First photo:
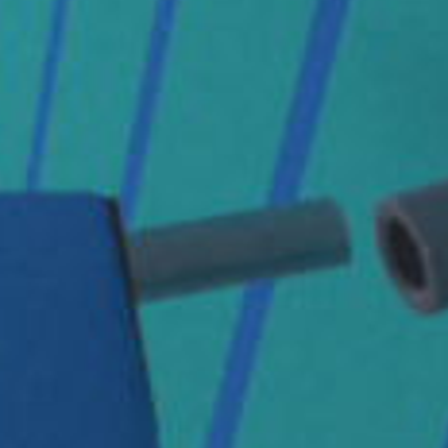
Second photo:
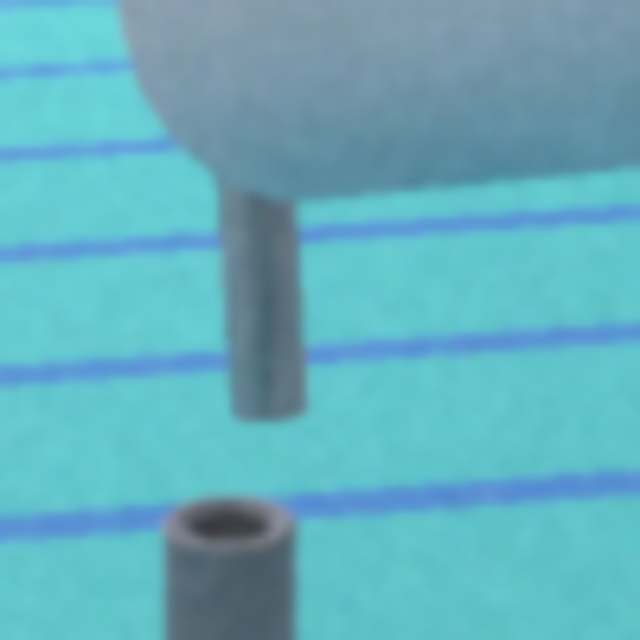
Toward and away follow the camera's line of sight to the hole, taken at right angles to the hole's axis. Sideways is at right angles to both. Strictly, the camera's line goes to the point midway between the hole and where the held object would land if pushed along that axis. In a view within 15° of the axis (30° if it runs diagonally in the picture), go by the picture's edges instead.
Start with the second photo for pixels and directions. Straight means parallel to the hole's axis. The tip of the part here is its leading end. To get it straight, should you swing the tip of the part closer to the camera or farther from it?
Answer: farther

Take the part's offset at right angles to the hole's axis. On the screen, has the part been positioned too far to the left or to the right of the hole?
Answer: It has been positioned too far to the right.

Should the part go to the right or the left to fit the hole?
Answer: It should go to the left.

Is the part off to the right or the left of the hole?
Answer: It's off to the right.

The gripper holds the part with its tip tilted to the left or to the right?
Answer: The tip is tilted to the right.

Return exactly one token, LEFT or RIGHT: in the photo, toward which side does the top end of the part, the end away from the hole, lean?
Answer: LEFT

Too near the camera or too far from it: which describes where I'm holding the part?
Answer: Too far from it.

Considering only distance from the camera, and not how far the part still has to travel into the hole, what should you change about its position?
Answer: Move it closer to the camera

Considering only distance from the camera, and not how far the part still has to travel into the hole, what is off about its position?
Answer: It is too far from the camera
